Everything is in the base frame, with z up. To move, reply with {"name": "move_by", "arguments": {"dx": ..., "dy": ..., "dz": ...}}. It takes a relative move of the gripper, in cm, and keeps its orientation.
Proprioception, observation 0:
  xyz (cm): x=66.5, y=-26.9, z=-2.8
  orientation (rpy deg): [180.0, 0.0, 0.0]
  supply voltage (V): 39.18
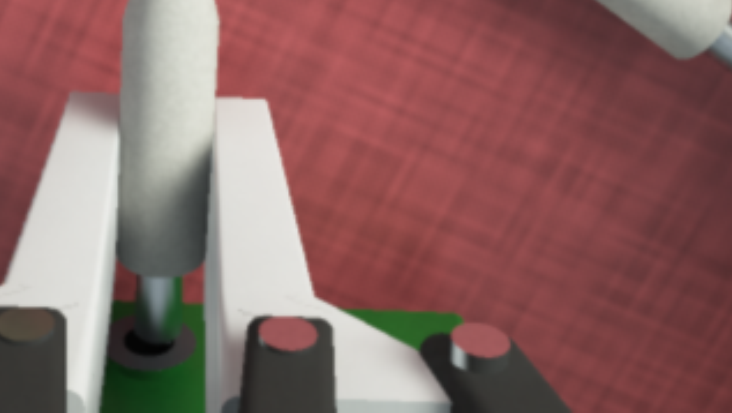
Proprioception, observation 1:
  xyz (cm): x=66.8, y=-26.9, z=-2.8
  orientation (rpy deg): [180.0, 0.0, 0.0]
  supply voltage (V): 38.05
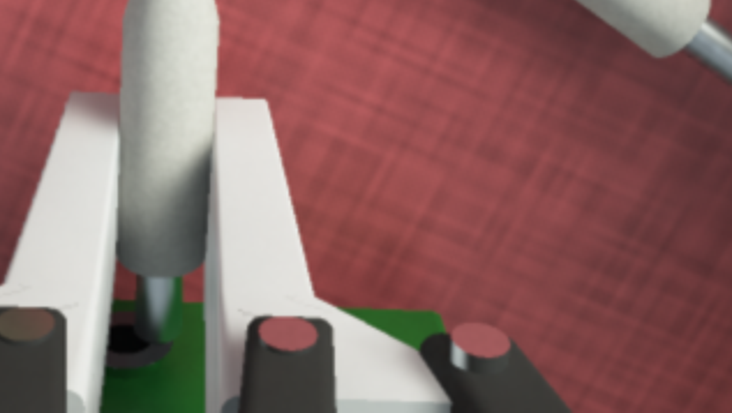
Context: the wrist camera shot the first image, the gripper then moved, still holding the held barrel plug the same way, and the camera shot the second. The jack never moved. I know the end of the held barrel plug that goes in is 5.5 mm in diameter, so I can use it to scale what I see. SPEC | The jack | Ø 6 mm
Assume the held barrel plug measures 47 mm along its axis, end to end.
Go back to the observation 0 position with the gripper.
{"name": "move_by", "arguments": {"dx": -0.3, "dy": 0.0, "dz": 0.0}}
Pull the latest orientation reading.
[180.0, 0.0, 0.0]
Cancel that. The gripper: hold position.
{"name": "move_by", "arguments": {"dx": 0.0, "dy": 0.0, "dz": 0.0}}
